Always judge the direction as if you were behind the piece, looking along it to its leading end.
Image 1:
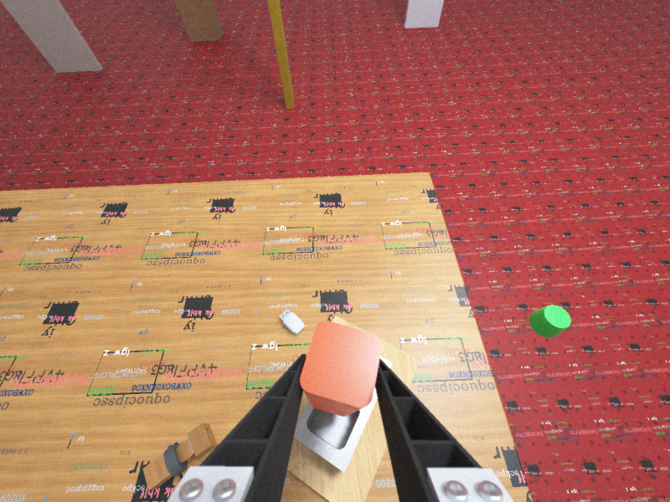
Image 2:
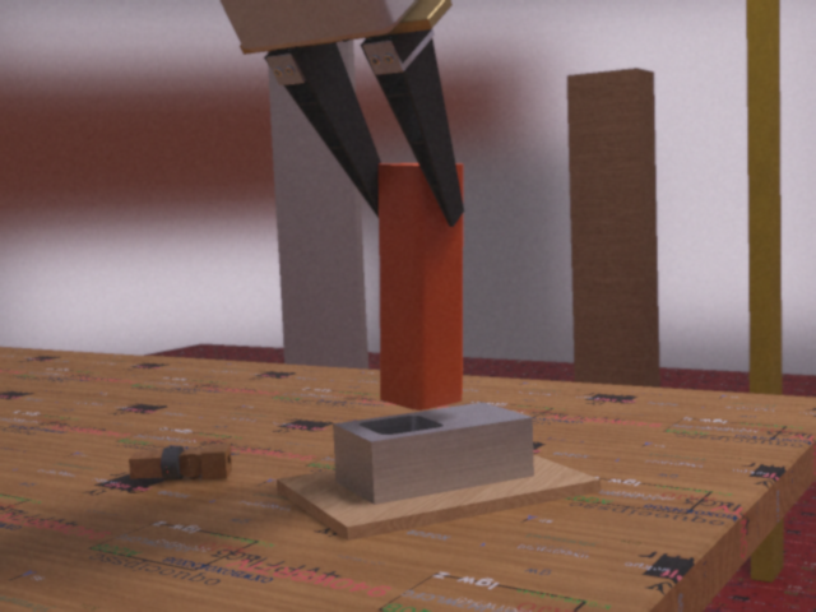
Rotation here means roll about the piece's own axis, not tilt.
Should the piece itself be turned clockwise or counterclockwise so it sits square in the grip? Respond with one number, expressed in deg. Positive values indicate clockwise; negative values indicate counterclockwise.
-14.7

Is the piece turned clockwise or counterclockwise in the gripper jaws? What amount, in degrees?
clockwise, 14.7°
